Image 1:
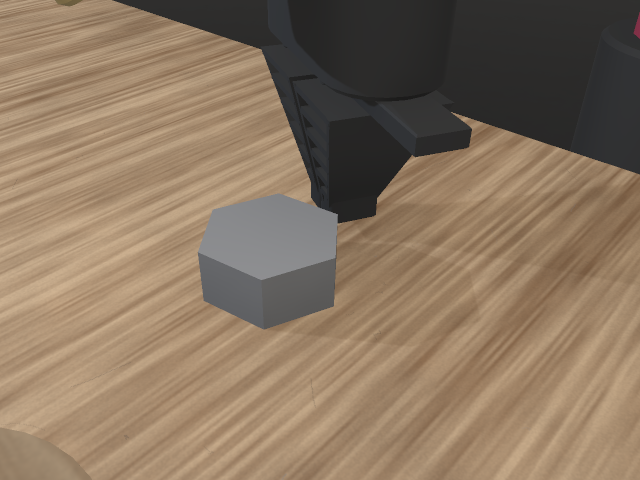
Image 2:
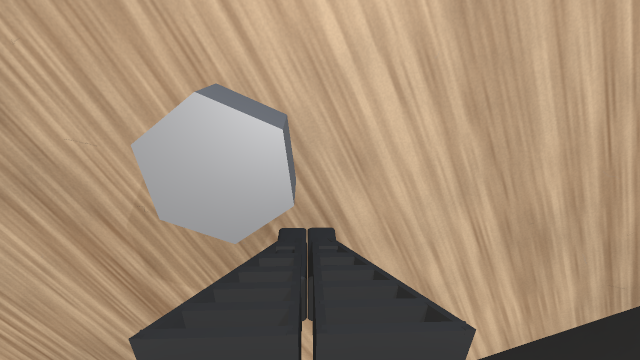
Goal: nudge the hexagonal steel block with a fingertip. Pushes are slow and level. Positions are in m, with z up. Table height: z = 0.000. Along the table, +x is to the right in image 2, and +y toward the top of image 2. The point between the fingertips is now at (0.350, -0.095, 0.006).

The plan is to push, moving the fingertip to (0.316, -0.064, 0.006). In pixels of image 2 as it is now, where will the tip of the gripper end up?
(199, 174)

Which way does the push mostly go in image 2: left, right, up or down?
left

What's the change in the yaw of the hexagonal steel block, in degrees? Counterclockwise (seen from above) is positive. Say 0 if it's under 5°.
-46

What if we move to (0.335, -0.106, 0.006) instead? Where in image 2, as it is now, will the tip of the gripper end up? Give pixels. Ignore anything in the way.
(267, 271)

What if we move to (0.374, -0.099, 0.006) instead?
(369, 253)
